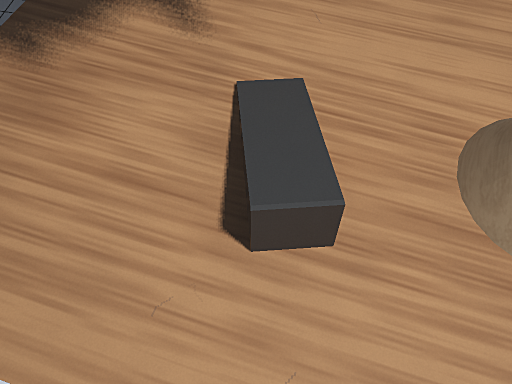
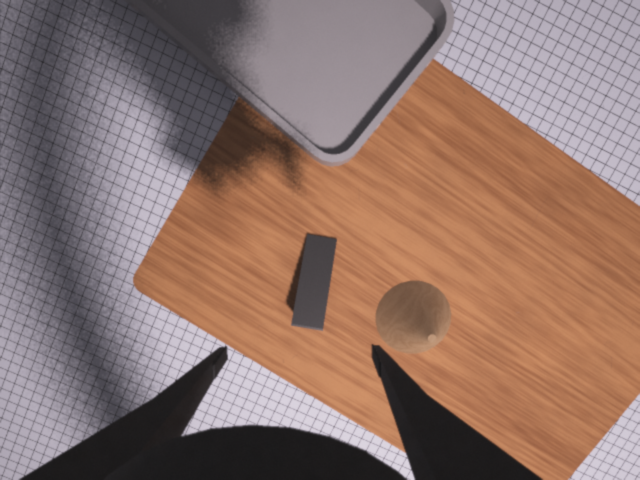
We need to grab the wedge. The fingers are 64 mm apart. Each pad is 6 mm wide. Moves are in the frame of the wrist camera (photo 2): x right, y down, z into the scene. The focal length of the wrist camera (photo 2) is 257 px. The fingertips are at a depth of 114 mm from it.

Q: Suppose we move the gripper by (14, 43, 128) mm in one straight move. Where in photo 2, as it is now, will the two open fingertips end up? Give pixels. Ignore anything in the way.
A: (291, 338) and (359, 337)

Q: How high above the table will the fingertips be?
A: 30 mm

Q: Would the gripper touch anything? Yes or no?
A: No

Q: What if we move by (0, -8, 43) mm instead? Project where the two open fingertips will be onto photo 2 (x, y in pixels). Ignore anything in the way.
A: (253, 308) and (357, 306)

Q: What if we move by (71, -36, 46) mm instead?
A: (368, 262) and (470, 260)

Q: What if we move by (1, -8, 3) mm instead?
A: (231, 331) and (371, 329)

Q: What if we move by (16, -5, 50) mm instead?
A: (280, 310) and (381, 309)
